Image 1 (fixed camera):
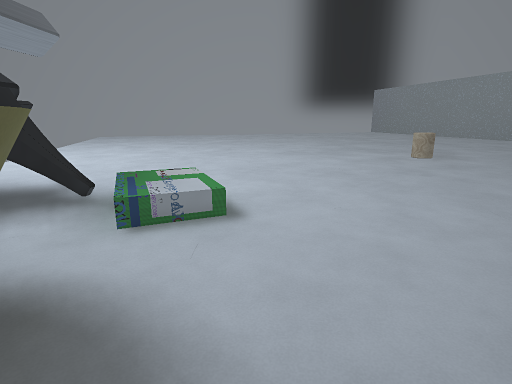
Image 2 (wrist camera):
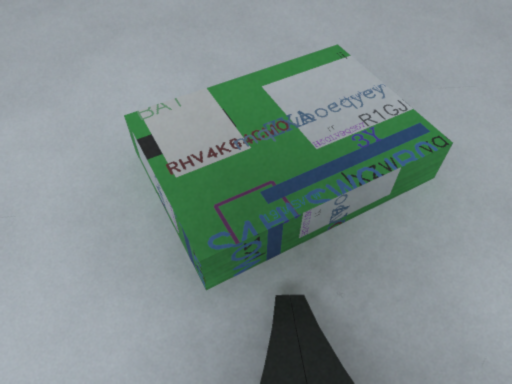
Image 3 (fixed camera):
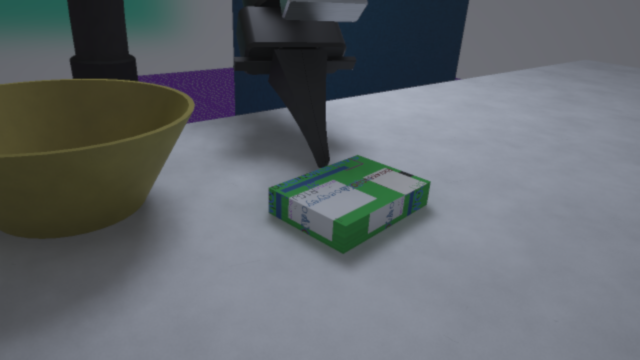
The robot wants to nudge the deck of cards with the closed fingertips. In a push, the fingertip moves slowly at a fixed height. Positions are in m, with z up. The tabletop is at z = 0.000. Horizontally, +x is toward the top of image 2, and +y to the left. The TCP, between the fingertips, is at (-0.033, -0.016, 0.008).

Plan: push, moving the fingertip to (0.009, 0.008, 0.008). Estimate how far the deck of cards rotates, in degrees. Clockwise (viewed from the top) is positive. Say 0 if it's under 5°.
25

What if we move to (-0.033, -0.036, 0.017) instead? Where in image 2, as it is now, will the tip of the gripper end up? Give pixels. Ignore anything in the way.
(370, 294)

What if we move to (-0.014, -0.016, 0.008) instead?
(285, 248)

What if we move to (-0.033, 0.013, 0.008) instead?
(183, 308)

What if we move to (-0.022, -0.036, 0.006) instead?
(353, 273)

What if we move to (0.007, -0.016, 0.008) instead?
(283, 194)
